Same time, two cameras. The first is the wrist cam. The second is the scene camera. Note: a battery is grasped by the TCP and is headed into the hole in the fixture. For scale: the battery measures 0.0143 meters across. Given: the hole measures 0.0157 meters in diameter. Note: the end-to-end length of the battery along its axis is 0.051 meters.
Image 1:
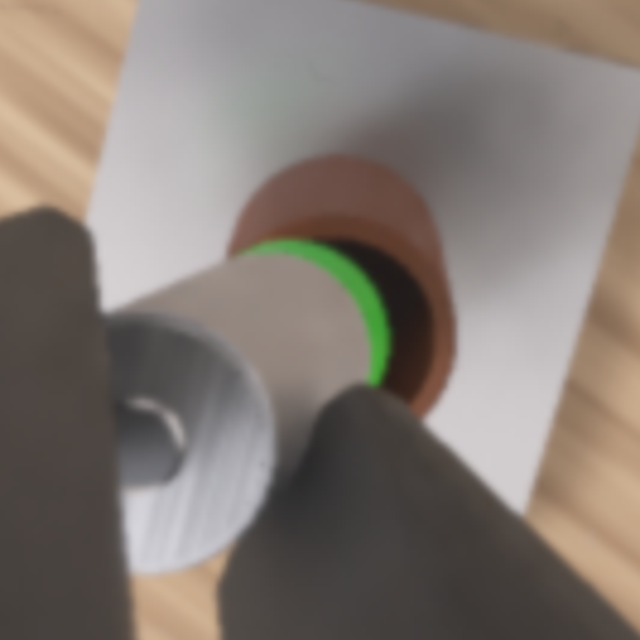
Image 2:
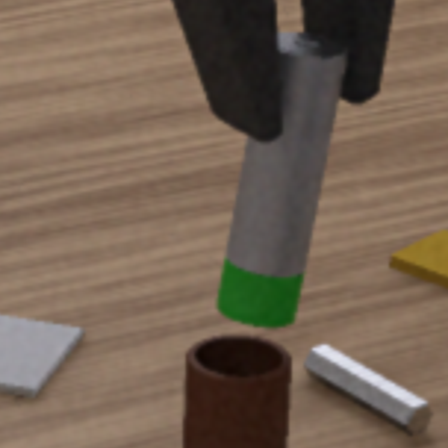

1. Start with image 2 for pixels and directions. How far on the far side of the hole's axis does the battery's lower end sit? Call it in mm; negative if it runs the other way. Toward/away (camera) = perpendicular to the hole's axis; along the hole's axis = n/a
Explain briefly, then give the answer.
Leading end at (255, 313), hole at (239, 356)
Gap along the axis ≈ 7.5 mm
Pushed straight in, it lands at (253, 351)
Its miss has a component of 5.7 px away from the camera
Scale that way ≈ 2.51 px/mm
Offset = 5.7 / 2.51 = 2.3 mm
So: 2.3

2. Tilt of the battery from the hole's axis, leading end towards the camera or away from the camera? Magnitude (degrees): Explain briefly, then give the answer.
If it were straight, the battery would be seen about 64° from end-on
It's seen about 70° from end-on
Its rear end leans 70 - 64 = 6° away from the camera, so its leading end points towards the camera
So: towards, 6°

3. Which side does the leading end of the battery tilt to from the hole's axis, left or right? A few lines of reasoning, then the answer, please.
Leading end at (255, 313)
50 mm back along its center line: (307, 43)
If it were straight, that would be at (268, 48)
The difference has a component of 38.6 px right
At about 5.89 px/mm, that's 38.6 / 5.89 = 6.6 mm
Its rear end leans asin(6.6 / 50) = 8° that way, so its leading end points left
So: left
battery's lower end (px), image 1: (288, 339)
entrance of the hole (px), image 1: (331, 340)
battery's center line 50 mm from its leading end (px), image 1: (142, 444)
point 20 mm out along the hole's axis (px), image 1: (328, 400)
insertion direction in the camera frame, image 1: [0.12, -0.27, 0.95]
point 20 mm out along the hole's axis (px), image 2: (243, 254)
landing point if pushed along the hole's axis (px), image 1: (291, 319)
